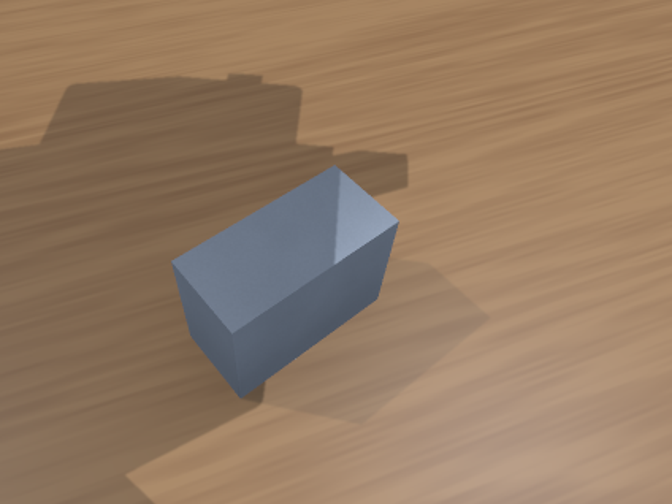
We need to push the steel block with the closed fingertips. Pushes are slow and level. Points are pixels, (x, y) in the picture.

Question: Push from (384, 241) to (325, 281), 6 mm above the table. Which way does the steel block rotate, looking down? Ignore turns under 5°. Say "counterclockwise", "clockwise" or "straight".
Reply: straight
